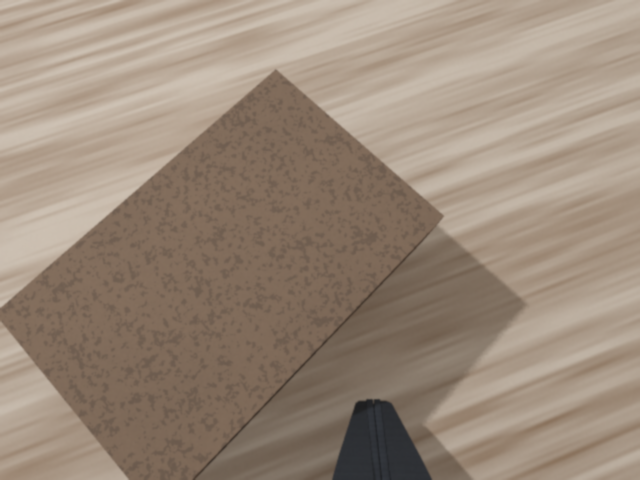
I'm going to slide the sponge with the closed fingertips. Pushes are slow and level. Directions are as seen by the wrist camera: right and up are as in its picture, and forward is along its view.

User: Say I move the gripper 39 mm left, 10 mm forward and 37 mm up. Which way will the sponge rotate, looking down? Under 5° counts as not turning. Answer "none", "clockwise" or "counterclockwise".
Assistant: none
